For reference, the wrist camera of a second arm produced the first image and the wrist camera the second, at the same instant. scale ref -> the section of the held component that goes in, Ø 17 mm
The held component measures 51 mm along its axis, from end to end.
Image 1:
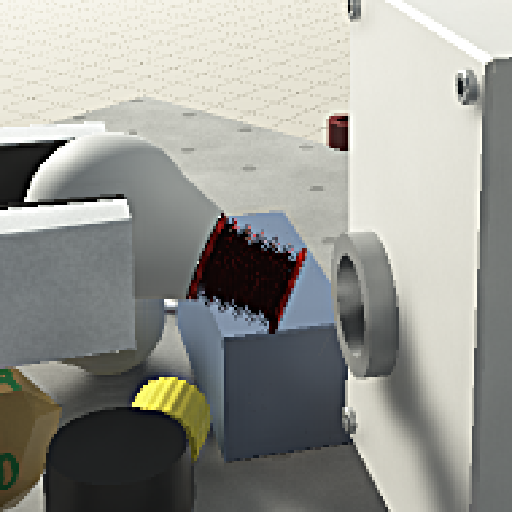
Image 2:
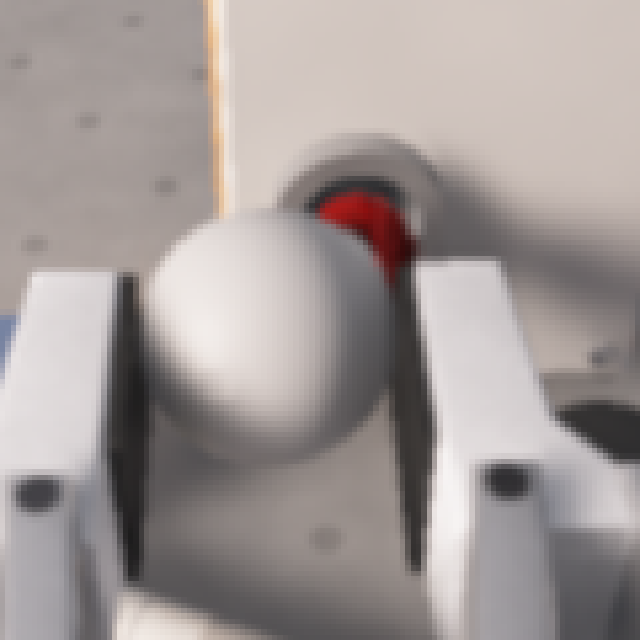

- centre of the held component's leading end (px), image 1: (291, 292)
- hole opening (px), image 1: (350, 305)
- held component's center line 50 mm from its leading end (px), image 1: (39, 186)
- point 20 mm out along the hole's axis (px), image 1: (242, 317)
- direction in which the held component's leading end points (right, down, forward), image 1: [0.93, 0.37, -0.08]
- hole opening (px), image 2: (358, 224)
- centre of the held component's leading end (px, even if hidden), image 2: (364, 250)
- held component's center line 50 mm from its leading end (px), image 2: (220, 381)
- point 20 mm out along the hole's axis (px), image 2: (368, 313)
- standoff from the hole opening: 11 mm
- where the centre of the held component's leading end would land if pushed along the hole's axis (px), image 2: (359, 204)
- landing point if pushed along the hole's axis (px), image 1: (350, 285)

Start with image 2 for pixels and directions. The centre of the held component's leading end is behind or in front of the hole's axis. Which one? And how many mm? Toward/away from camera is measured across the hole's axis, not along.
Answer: in front, 4 mm

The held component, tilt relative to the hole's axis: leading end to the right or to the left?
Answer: right

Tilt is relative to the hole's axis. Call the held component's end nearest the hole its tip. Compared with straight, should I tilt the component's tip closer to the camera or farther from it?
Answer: Closer to the camera.

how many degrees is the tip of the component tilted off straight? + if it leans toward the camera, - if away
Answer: -24°

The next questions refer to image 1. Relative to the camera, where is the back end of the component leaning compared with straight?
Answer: Away from the camera

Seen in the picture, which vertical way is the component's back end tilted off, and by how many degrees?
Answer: Up, 28°

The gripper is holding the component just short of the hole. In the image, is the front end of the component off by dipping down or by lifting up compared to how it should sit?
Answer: down
